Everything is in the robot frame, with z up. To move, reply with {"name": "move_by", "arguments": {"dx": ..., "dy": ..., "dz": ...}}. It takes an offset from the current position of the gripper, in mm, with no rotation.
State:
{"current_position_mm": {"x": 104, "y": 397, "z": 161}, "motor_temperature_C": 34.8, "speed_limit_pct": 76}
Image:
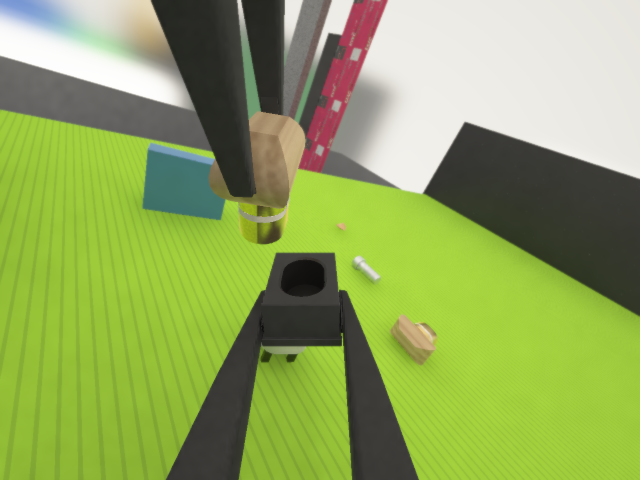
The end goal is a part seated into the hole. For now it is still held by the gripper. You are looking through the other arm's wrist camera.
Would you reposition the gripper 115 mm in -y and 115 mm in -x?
{"name": "move_by", "arguments": {"dx": -115, "dy": -115, "dz": 0}}
